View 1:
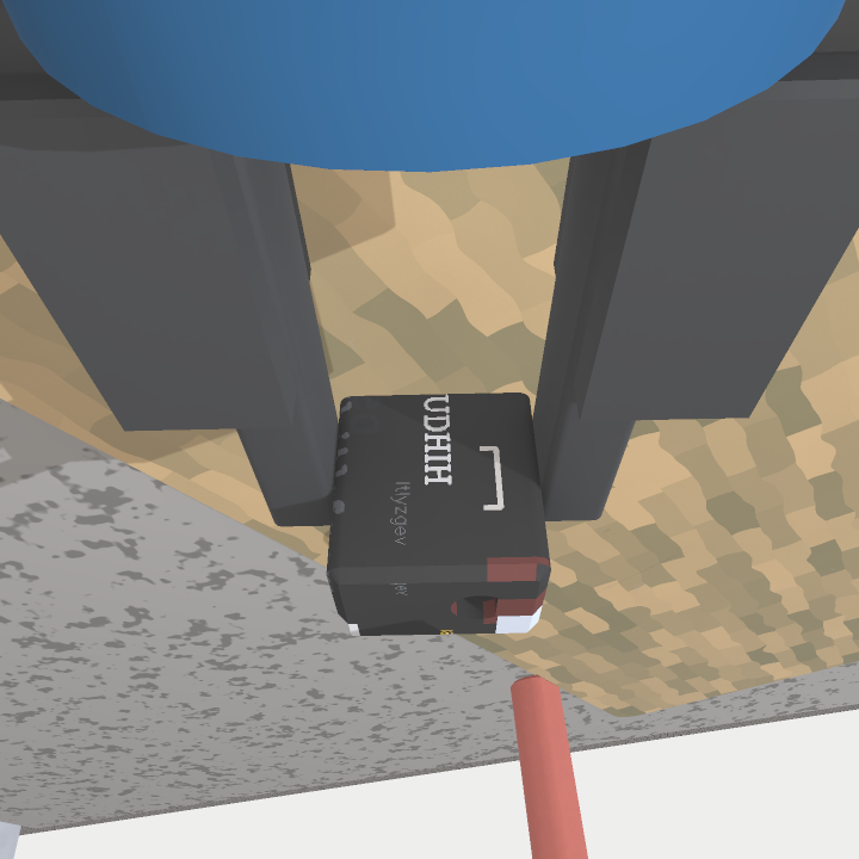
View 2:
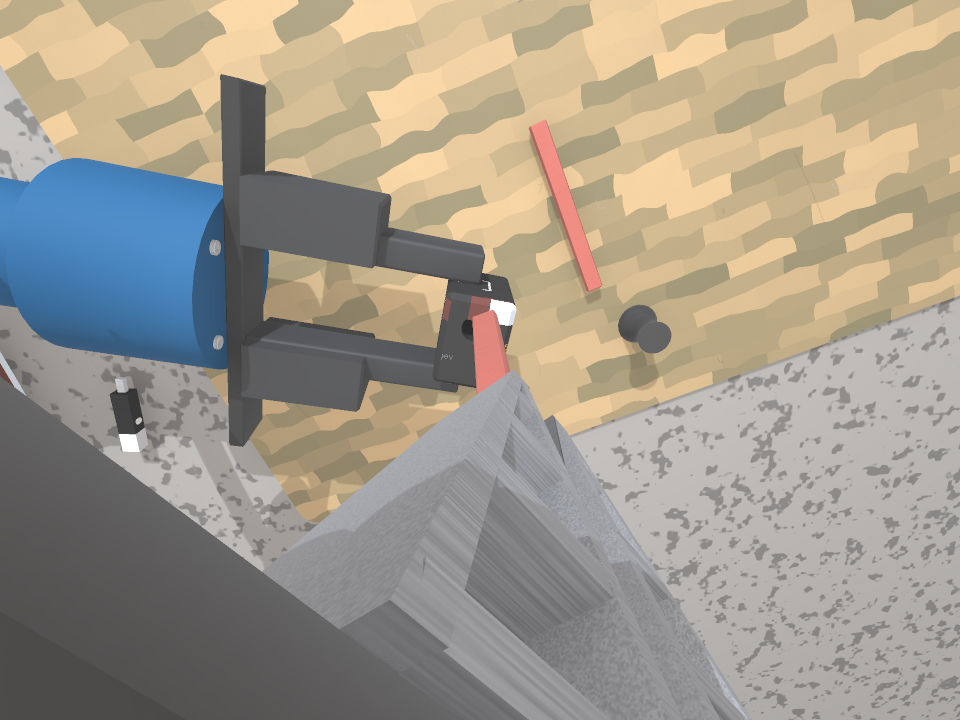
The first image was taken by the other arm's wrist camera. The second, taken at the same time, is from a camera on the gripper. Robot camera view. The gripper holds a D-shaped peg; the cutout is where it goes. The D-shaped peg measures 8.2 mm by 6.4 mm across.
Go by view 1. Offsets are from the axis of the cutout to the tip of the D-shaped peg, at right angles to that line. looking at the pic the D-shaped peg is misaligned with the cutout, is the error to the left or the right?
to the right

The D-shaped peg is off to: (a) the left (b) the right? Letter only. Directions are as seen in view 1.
b

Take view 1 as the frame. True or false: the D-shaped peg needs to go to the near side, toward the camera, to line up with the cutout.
True

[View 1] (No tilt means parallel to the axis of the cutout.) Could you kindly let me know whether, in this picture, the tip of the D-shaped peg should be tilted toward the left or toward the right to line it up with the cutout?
The tip should be tilted toward the right.

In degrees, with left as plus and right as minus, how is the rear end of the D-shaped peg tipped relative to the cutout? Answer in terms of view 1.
-2.9°

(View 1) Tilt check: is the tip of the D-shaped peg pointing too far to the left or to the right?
left
